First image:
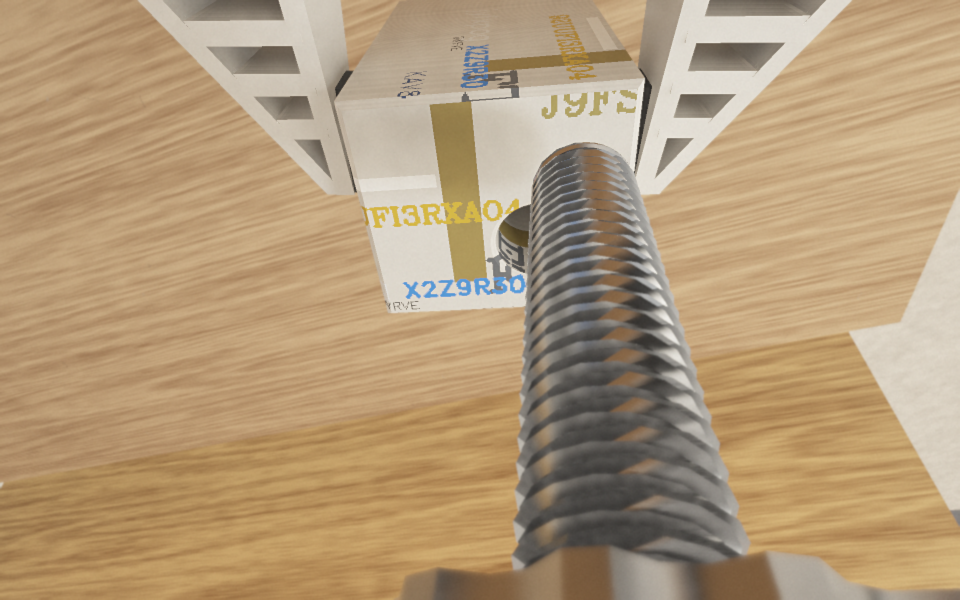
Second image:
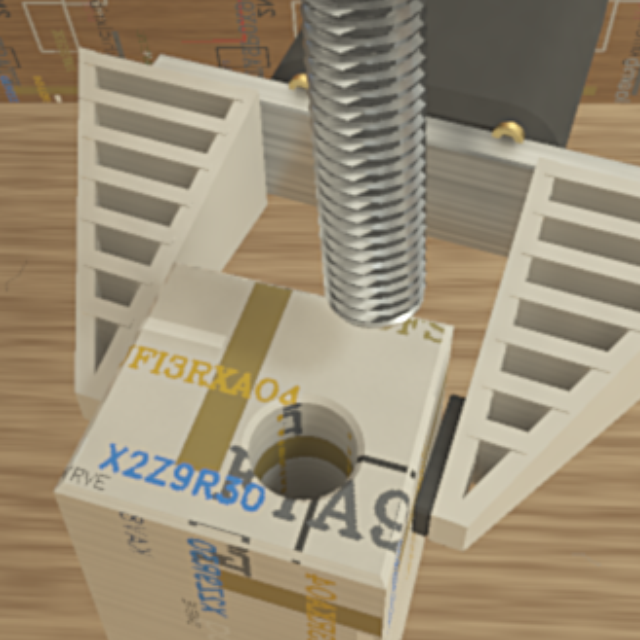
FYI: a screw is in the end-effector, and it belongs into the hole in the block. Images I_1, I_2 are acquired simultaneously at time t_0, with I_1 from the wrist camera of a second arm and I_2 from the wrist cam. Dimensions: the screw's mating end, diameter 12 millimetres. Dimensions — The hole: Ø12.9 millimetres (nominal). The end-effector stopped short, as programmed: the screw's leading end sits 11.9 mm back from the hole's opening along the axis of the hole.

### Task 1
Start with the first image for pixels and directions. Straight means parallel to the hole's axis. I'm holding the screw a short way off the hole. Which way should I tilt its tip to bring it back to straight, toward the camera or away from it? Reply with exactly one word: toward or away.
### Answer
toward

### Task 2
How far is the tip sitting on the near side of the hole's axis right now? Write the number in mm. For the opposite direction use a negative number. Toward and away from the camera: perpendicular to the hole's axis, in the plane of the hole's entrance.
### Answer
14.3

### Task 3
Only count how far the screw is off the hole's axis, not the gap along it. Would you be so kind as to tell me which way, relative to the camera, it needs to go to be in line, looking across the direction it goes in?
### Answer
Away from the camera

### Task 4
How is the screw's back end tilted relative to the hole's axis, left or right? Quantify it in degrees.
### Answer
4 degrees left

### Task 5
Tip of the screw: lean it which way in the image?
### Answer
Left
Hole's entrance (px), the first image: (538, 243)
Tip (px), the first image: (582, 189)
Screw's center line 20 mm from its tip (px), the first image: (595, 294)
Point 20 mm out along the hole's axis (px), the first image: (548, 335)
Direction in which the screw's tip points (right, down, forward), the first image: [0.10, -0.61, 0.79]
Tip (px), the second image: (375, 293)
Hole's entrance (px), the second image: (302, 446)
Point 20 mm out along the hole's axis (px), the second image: (299, 343)
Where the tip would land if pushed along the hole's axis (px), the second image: (372, 353)
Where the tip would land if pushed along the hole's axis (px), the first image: (570, 146)

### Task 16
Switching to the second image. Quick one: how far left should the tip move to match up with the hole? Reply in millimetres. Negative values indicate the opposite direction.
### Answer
8.3

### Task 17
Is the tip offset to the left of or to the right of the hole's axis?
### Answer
Right
